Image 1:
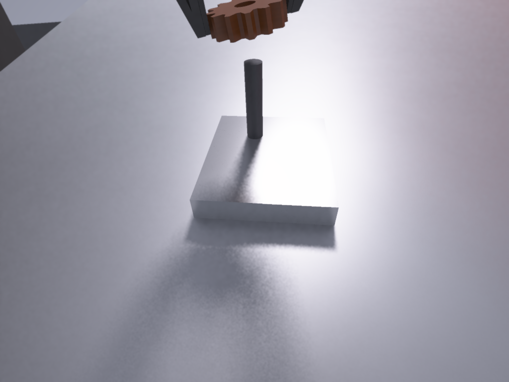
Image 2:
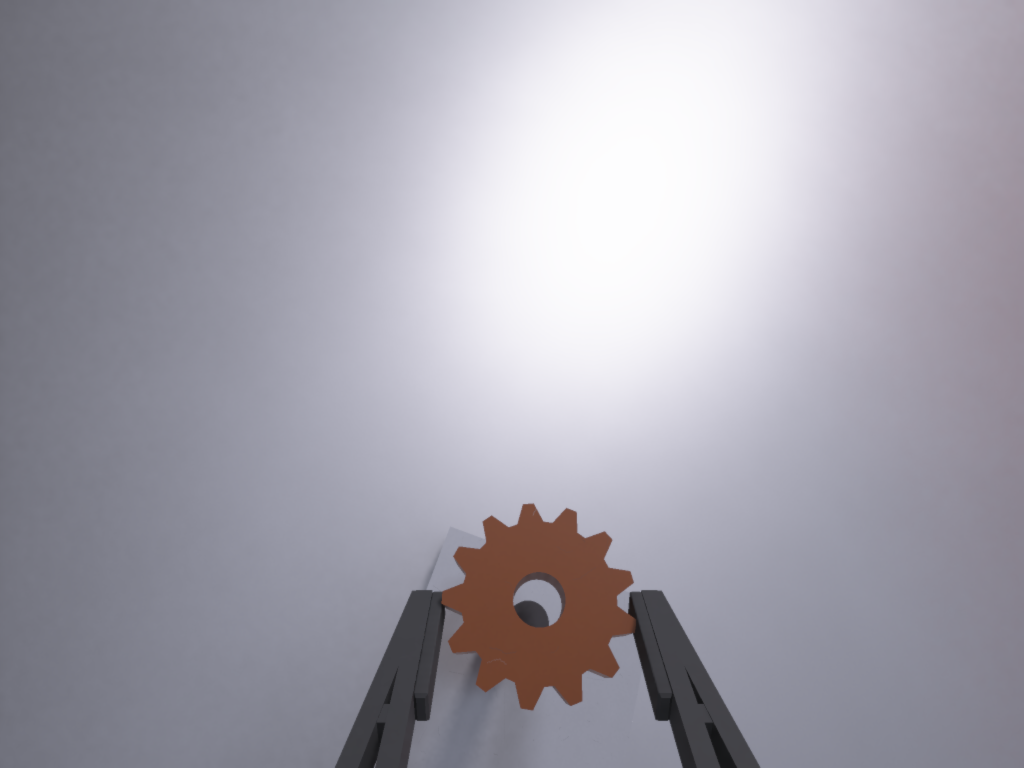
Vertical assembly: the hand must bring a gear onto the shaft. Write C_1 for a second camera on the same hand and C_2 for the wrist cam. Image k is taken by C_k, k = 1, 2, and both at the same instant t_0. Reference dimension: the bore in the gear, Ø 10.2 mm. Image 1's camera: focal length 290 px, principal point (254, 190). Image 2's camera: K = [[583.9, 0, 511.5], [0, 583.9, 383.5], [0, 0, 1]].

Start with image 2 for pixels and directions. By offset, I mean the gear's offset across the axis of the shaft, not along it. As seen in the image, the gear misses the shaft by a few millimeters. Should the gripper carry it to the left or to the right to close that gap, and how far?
To the right, 0.9 mm

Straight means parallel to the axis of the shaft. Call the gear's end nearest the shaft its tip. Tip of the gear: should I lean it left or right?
Left.

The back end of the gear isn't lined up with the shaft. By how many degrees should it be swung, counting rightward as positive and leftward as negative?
+9°

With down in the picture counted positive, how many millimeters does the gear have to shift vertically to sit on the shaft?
2.5 mm

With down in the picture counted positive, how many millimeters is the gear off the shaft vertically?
-2.5 mm
